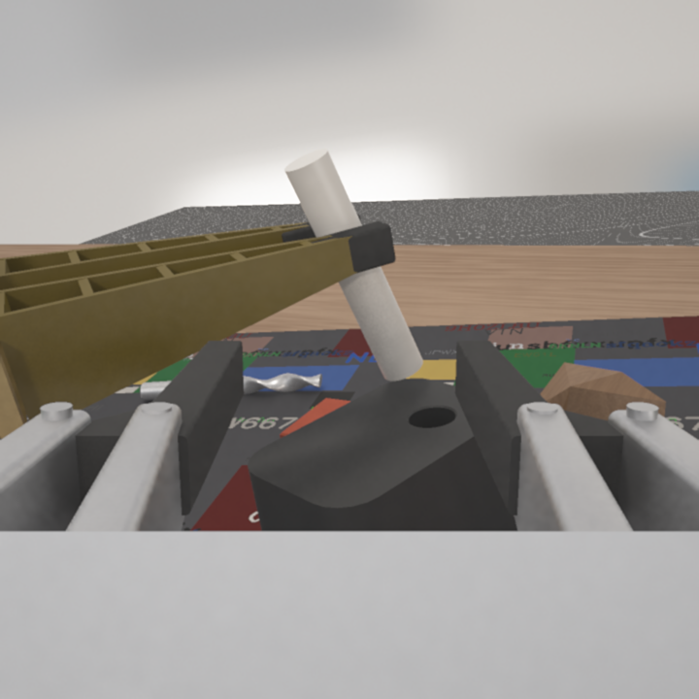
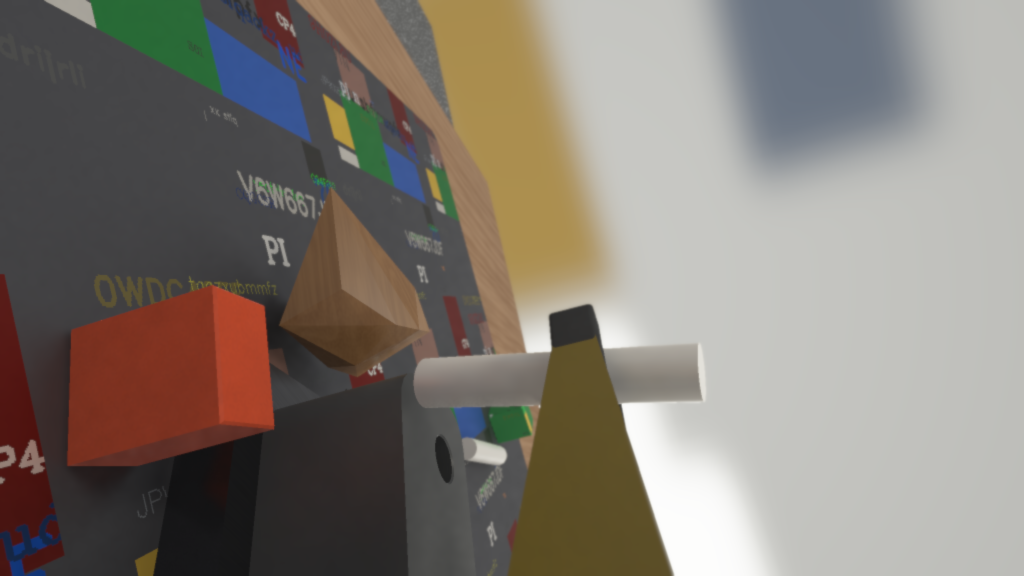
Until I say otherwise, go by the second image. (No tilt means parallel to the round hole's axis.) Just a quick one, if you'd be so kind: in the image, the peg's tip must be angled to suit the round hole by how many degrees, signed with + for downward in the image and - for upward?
+12°
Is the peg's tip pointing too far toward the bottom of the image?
No
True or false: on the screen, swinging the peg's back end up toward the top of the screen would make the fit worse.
False
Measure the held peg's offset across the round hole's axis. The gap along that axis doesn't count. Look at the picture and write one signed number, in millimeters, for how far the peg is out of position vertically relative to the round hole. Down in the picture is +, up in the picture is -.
-22 mm
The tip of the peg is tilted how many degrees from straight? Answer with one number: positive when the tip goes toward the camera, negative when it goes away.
-12°
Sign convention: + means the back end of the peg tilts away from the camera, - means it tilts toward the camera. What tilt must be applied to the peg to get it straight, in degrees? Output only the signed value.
+12
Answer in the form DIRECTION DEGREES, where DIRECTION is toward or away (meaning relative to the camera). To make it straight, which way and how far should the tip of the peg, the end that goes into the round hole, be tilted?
toward 12
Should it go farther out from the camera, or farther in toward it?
Farther out from the camera, 16 mm.
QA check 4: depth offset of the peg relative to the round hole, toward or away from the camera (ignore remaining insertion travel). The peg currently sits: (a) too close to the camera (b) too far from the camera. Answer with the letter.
a
